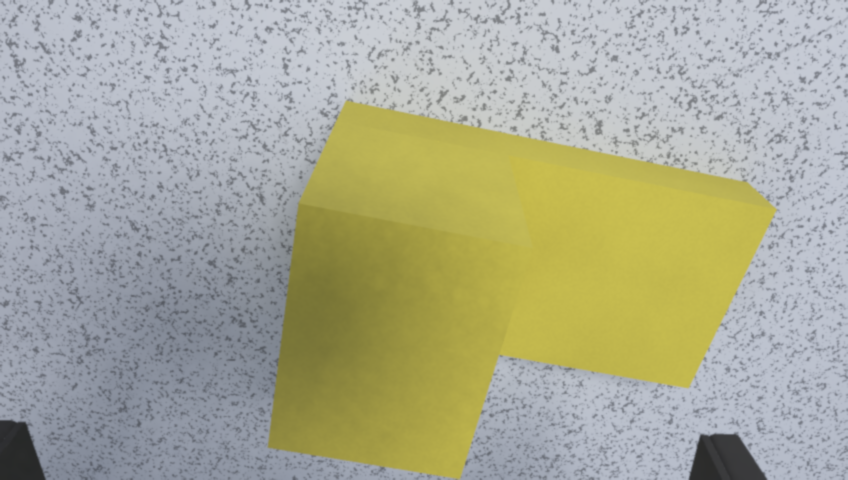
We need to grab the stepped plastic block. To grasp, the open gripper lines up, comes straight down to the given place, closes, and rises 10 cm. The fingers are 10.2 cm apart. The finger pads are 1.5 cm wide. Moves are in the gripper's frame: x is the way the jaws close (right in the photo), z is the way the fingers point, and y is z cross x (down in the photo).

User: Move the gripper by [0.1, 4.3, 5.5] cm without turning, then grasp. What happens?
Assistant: The fingers miss it, and close on air.

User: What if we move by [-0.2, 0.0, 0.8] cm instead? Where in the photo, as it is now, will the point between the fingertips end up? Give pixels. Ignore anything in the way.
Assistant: [354, 426]

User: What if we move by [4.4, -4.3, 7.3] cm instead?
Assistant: [587, 80]
